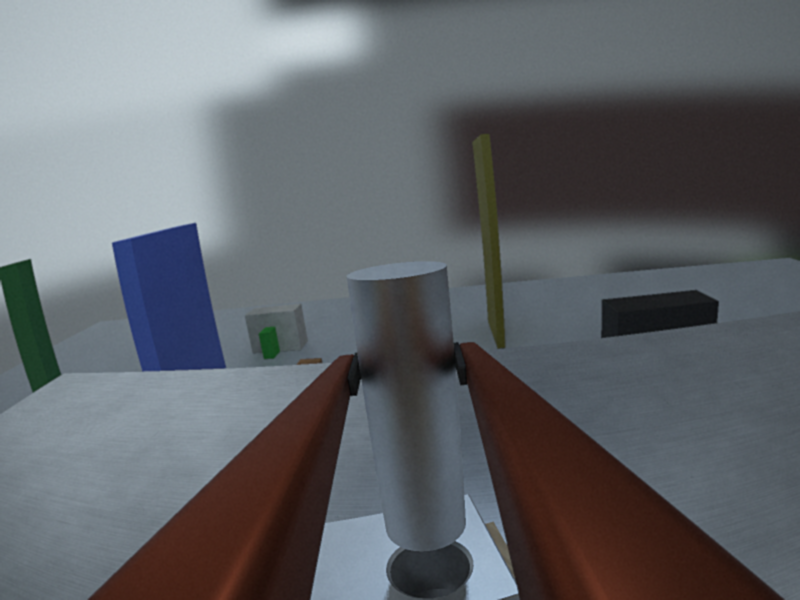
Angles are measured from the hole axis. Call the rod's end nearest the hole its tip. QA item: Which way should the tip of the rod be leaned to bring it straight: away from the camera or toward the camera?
The tip should be leaned 2° away from the camera.
